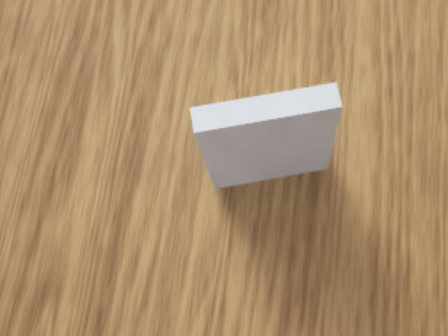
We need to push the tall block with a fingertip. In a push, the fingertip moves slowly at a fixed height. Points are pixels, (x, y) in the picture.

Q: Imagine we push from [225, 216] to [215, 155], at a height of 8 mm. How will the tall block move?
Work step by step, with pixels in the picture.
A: In the picture, it goes mostly up.
The center of mass is at [267, 142]. Projected to the push's height, it's at [269, 163].
The push's line passes left of the center of mass.
Pushing up, left of the center of mass, turns it clockwise.
Answer: It slides, and turns clockwise by about 30° (seen from above).
